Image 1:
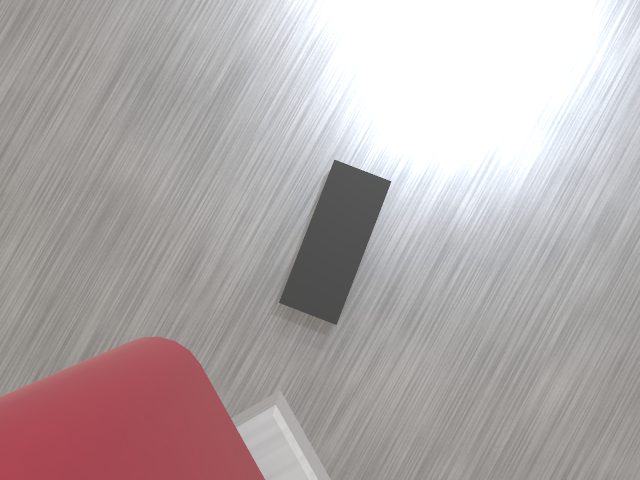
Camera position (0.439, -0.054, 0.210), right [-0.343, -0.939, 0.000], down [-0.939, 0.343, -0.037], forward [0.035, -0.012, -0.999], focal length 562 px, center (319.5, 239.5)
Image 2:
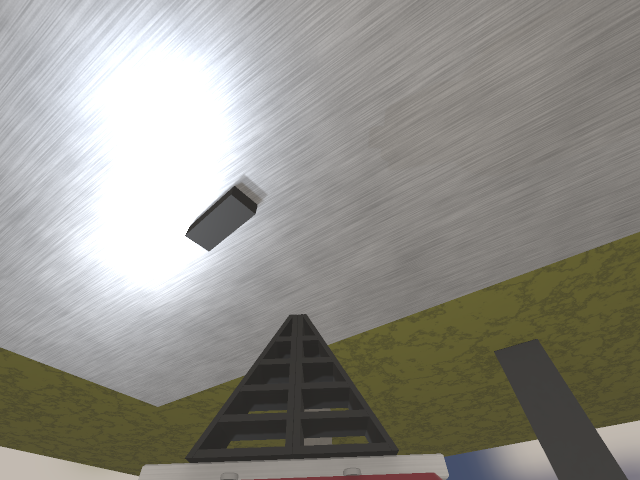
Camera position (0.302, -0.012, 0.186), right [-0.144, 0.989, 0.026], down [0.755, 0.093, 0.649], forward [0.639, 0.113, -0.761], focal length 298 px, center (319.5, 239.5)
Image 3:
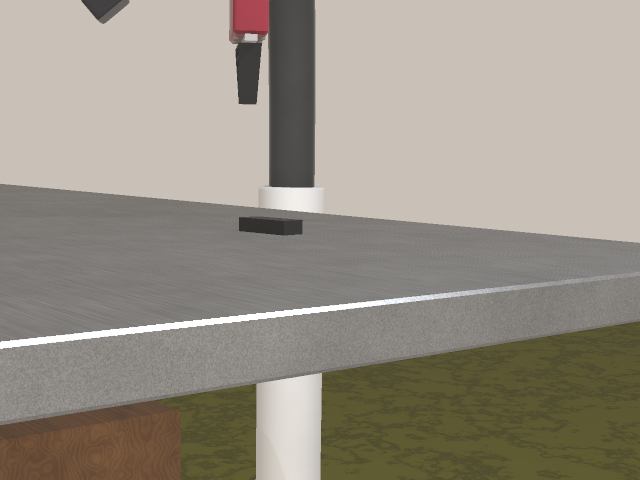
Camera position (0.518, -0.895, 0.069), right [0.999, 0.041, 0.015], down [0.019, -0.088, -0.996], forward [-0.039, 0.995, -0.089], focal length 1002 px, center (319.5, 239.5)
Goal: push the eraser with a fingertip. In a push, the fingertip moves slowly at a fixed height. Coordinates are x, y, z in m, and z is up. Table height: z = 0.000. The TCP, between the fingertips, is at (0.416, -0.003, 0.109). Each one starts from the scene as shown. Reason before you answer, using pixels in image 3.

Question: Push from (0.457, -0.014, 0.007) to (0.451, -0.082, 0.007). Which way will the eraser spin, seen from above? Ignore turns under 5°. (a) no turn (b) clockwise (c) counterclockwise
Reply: Center of mass: (270, 225)
Path: (291, 220) to (278, 225)
Looking along the push, its line passes 0.010 m left of the center of mass.
Pushing on the left turns it clockwise.
Answer: b

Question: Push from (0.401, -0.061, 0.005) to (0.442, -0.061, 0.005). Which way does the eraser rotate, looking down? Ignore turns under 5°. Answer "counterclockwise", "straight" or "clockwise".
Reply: Center of mass: (270, 225)
Path: (220, 226) to (269, 227)
The line of the push goes through the center of mass.
The fingertip meets that side 49° from head-on, so it slides along it, and the force ends up left of the center of mass.
That turns it clockwise.
Answer: clockwise

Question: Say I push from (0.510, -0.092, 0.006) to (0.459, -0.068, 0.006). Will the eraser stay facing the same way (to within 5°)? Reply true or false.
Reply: Center of mass: (270, 225)
Path: (350, 229) to (289, 226)
The line of the push goes through the center of mass.
That leaves almost no lever to turn it.
Answer: true

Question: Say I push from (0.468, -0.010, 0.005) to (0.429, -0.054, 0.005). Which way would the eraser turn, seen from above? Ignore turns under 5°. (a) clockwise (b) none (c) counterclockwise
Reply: Center of mass: (270, 225)
Path: (303, 222) to (254, 225)
Looking along the push, its line passes 0.015 m right of the center of mass.
Pushing on the right turns it counterclockwise.
Answer: c
